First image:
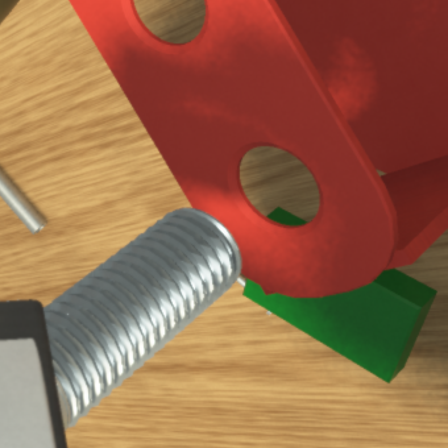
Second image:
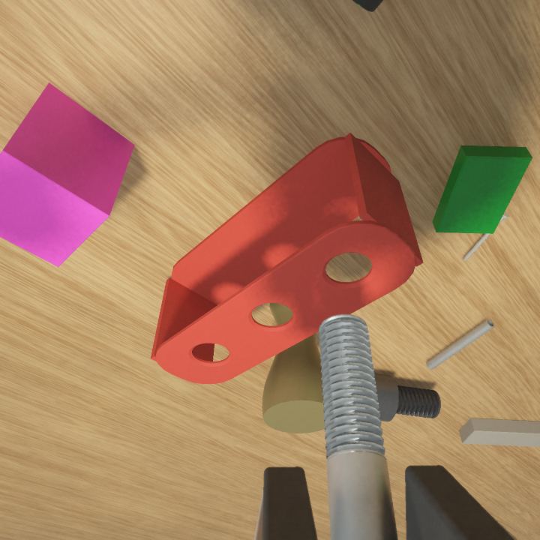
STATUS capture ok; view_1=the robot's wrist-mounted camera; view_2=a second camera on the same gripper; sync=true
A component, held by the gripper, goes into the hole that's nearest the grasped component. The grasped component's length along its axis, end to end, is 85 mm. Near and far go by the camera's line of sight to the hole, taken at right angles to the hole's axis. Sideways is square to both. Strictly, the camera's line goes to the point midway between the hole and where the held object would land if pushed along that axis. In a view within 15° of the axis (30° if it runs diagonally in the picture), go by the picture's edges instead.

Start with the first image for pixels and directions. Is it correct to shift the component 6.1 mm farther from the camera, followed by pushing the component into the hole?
Yes. It's already straight, so go ahead.
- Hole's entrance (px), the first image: [273, 190]
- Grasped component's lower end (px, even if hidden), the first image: [202, 247]
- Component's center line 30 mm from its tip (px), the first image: [87, 341]
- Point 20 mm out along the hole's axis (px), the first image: [209, 241]
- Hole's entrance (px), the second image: [349, 271]
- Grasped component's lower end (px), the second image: [343, 327]
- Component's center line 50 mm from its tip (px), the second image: [359, 489]
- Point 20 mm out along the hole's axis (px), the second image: [355, 314]
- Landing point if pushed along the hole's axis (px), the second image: [335, 265]
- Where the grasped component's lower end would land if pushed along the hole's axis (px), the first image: [293, 174]
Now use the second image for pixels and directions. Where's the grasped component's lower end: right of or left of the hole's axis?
Left
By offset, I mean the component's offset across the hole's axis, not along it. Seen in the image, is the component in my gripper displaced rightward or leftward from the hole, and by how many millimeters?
Leftward, 4.6 mm
